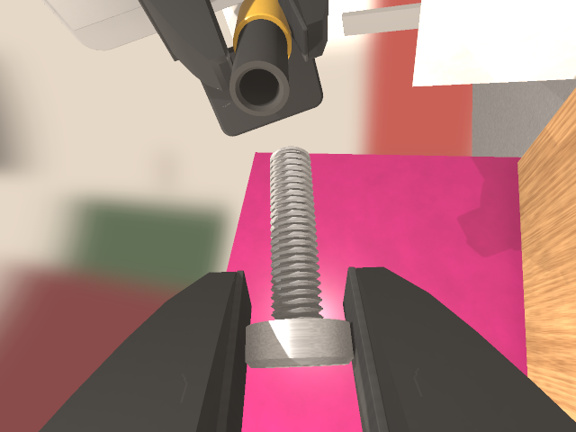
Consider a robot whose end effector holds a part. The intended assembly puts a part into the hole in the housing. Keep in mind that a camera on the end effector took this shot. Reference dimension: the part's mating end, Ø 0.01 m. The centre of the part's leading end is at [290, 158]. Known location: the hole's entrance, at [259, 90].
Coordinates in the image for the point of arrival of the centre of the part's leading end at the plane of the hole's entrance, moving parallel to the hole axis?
[287, 101]

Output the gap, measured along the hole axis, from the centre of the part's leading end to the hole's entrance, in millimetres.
24.6 mm

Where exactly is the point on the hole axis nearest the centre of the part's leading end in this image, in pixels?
[255, 147]

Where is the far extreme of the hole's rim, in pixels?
[259, 108]

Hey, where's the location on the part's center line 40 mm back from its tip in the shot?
[298, 336]

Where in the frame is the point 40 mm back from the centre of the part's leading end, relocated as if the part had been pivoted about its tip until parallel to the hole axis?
[296, 326]

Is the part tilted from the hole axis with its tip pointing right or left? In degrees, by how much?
left, 1°

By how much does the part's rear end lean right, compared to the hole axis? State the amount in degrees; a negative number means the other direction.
+1

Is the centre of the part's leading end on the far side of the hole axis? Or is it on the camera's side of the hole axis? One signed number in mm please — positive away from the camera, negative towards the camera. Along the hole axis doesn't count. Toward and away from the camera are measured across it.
+3.1

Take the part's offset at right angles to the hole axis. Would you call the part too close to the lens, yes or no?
No

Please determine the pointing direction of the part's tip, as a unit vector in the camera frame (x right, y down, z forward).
[-0.03, -0.89, 0.46]

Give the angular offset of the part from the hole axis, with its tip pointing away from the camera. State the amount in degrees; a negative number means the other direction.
-12

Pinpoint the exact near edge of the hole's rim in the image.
[259, 70]
